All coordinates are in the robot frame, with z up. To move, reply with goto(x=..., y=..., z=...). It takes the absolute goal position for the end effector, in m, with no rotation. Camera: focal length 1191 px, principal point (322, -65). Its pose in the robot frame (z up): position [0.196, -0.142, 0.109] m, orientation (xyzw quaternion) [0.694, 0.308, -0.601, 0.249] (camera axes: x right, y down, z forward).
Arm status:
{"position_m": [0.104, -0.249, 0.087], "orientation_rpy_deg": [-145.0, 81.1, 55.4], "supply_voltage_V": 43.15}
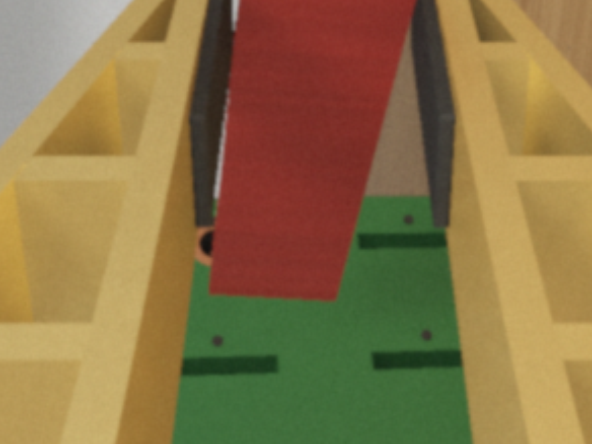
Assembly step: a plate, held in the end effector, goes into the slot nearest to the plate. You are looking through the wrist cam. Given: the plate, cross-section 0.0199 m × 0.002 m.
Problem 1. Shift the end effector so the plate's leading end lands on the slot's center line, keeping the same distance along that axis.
goto(x=0.102, y=-0.249, z=0.093)
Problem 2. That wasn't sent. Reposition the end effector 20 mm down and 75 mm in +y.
goto(x=0.104, y=-0.174, z=0.067)
